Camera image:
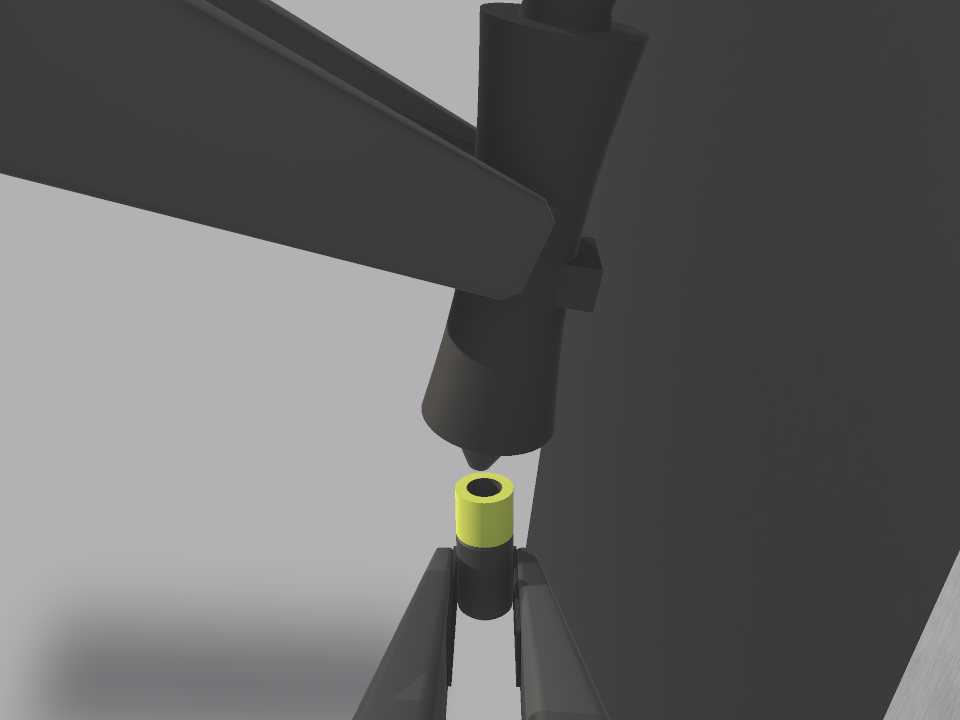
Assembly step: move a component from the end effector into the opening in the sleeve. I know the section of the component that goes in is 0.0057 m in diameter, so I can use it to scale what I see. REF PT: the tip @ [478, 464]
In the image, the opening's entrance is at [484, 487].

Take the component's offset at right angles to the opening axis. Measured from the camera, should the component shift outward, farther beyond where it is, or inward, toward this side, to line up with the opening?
Outward
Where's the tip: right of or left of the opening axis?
left
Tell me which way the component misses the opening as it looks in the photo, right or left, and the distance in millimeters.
Left, 0.8 millimeters
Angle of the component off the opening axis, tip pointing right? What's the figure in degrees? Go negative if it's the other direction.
-9
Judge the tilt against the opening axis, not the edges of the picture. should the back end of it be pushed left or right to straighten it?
left
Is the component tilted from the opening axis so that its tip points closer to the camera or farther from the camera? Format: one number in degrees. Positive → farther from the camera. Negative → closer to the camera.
7
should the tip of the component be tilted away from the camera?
no
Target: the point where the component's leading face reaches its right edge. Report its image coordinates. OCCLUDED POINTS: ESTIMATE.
[489, 465]
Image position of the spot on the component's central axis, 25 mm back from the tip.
[513, 286]
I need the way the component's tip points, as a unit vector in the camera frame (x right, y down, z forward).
[-0.15, 0.86, 0.49]
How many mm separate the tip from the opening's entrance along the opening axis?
20.4 mm
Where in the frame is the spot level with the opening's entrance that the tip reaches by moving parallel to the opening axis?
[480, 595]
